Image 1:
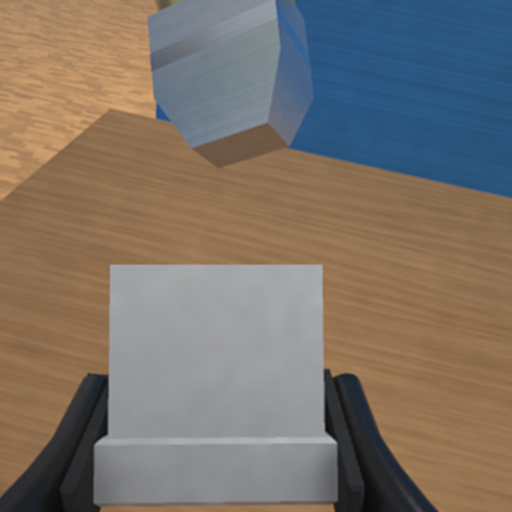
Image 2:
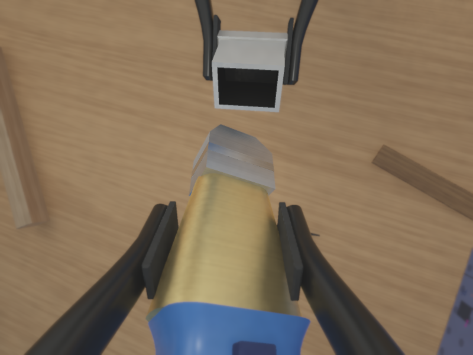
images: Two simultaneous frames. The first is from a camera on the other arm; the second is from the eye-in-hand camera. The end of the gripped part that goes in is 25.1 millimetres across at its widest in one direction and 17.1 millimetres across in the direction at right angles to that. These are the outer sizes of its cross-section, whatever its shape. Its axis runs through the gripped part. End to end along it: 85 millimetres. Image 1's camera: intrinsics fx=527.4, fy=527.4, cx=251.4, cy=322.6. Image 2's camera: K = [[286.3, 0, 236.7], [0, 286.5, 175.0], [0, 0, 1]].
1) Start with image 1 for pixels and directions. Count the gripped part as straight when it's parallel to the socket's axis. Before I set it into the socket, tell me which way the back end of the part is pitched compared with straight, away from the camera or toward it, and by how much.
Away from the camera by 5°
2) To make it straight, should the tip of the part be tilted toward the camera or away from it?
The tip should be tilted 5° away from the camera.
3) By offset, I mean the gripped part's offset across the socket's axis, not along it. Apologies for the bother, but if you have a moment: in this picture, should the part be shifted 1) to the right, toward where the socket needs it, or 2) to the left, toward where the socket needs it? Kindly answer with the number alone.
2
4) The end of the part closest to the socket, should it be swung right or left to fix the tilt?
It should be swung left.
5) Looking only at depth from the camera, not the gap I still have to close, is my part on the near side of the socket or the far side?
It's on the far side.
